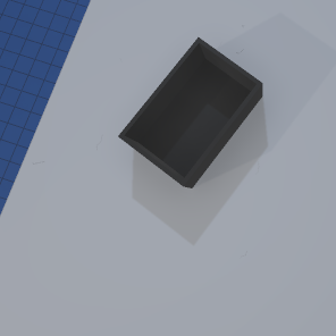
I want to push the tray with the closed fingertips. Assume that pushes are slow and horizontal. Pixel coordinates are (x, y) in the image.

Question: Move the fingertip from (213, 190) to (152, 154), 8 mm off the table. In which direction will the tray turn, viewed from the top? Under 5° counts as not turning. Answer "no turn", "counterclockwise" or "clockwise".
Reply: clockwise
